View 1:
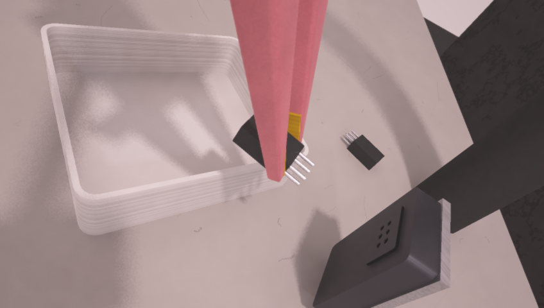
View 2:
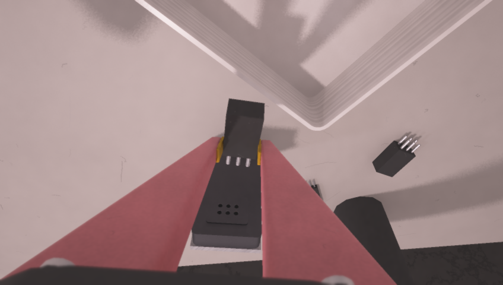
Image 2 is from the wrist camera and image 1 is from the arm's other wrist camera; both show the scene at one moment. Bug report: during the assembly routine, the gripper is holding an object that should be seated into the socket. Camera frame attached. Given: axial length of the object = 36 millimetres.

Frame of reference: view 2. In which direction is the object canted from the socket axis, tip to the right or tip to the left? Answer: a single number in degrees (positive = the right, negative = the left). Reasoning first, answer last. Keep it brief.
Tip at [238, 160]
30 mm back along its center line: [244, 118]
If it were straight, that would be at [242, 113]
The difference has a component of 2.7 px to the right
At about 2.22 px/mm, that's 2.7 / 2.22 = 1.2 mm
Its tail end leans asin(1.2 / 30) = 2° that way, so its tip points to the left
Answer: -2

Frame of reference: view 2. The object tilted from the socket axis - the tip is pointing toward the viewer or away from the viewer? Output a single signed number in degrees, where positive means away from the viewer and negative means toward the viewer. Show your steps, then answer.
If it were straight, the object would be seen about 45° from end-on
It's seen about 40° from end-on
Its tail end leans 45 - 40 = 5° toward the viewer, so its tip points away from the viewer
Answer: 5
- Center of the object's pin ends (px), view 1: [306, 174]
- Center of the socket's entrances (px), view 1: [383, 234]
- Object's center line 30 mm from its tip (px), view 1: [255, 132]
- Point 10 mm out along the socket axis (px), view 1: [364, 221]
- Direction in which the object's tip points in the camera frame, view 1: [0.77, 0.64, 0.01]
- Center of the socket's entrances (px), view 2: [228, 209]
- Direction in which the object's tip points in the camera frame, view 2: [-0.13, 0.68, 0.72]
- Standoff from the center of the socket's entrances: 42.8 mm
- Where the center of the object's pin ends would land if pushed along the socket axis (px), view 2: [234, 208]
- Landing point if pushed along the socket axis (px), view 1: [384, 228]
